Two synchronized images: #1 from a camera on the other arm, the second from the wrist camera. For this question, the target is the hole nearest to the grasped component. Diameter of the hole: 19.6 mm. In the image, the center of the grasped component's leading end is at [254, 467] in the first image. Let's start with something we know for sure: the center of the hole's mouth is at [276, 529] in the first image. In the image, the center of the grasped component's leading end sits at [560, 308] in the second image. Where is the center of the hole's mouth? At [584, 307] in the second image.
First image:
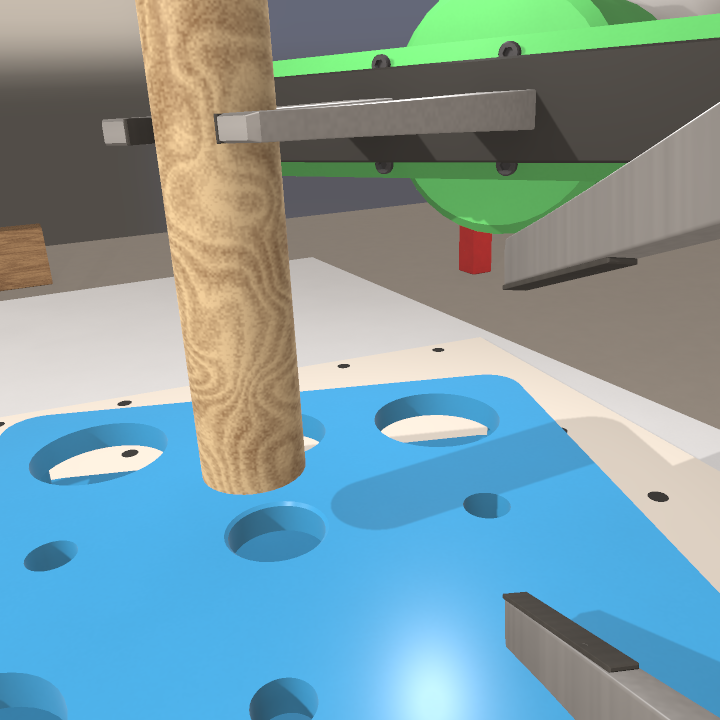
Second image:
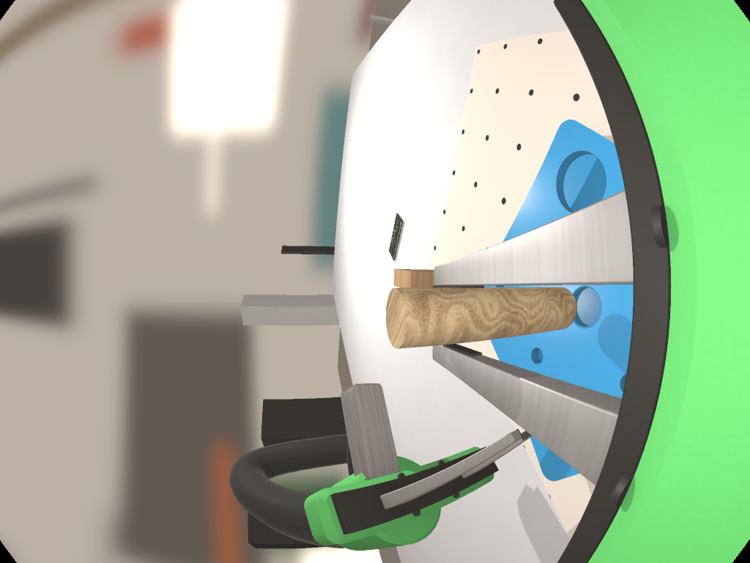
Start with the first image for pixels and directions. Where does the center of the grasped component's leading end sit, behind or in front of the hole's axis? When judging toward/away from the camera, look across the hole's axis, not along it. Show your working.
The first image: tip at [254, 467], hole at [276, 529]
The second image: tip at [560, 308], hole at [584, 307]
Let g be the gap along the axis, d the offset away from the first image's camera, and s the offset to the right in the first image
s ≈ -3.0 mm
In the first image it looks 11.8 mm out along the axis: 0.83 g + 0.55 d + 0.01 s = 11.8
In the second image it looks 11.9 mm out along the axis: 0.55 g - 0.66 d - 0.52 s = 11.9
Solving: g = 15.9 mm, d = -2.4 mm
=> In front
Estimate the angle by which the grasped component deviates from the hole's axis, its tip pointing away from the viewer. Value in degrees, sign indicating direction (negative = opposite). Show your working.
Tip at [254, 467]
50 mm back along its center line: [224, 197]
If it were straight, that would be at [224, 197]
The difference has a component of 0.1 px away from the viewer
At about 0.69 px/mm, that's 0.1 / 0.69 = 0.1 mm
Its rear end leans asin(0.1 / 50) = 0° that way
=> 0
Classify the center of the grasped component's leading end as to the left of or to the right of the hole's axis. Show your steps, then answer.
Tip at [254, 467], hole at [276, 529]
Gap along the axis ≈ 15.9 mm
Pushed straight in, it lands at [262, 538]
Its miss has a component of 15.5 px to the left
Scale that way ≈ 5.1 px/mm
Offset = 15.5 / 5.1 = 3.0 mm
=> Left
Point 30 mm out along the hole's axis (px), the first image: [263, 391]
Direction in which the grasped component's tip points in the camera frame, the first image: [0.05, 0.94, 0.34]
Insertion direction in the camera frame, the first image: [0.04, 0.94, 0.35]
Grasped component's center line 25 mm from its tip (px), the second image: [524, 311]
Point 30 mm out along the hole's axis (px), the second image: [547, 311]
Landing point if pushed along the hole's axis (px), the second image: [578, 306]
